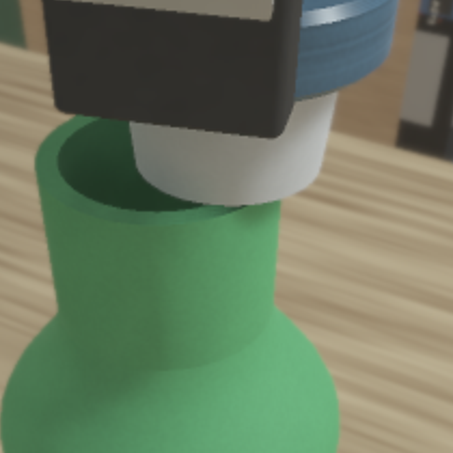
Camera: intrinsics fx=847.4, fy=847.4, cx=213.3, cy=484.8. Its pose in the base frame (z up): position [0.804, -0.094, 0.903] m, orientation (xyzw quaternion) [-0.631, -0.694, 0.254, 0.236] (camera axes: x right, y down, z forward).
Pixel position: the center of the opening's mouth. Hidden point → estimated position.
[159, 155]

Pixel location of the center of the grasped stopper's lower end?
[228, 158]

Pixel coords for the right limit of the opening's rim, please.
[261, 155]

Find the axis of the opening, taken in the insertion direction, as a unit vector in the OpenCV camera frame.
[-0.01, 0.65, 0.76]

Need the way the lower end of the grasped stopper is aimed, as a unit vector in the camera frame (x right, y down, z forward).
[-0.02, 0.68, 0.74]

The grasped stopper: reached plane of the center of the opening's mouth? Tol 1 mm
Yes

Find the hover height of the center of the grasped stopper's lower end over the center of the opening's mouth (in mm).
0.6 mm

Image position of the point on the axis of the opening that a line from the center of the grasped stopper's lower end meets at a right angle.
[159, 151]

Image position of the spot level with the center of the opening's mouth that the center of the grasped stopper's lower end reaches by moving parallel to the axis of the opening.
[228, 162]

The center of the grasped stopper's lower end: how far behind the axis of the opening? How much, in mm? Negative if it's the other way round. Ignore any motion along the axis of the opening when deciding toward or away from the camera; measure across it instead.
-1.8

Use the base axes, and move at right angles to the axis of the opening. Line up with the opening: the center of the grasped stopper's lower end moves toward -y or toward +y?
-y

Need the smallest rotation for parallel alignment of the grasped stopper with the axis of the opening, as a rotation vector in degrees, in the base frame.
[0, 2, 0]

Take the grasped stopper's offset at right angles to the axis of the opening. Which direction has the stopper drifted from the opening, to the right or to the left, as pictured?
It has drifted to the right.

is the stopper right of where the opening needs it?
yes

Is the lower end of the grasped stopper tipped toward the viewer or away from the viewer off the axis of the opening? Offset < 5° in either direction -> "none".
none

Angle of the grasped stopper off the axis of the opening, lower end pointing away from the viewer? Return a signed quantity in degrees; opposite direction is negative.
-2

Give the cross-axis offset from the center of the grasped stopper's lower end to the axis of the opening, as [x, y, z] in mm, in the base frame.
[-0.7, -9.2, 0.0]

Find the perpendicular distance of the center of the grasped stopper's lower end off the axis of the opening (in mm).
9.2 mm
